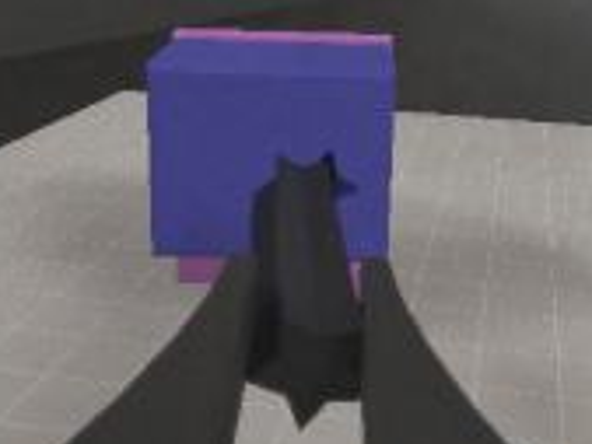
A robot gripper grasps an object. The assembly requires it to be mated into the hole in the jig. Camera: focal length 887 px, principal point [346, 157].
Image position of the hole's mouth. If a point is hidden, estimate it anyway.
[317, 188]
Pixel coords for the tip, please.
[294, 189]
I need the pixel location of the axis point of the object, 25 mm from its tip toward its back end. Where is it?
[299, 239]
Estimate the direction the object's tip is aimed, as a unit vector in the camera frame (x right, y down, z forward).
[-0.09, -0.28, 0.95]
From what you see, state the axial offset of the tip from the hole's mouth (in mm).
26.7
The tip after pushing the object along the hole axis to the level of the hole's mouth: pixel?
[300, 149]
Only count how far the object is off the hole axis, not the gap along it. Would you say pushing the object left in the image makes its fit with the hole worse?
Yes
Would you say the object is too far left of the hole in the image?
Yes
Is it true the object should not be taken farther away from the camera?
No
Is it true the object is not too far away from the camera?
Yes
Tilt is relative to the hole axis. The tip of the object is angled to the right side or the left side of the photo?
It is angled to the left side.
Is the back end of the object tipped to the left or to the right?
right
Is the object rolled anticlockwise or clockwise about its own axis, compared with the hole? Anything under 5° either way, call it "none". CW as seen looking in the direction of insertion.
clockwise
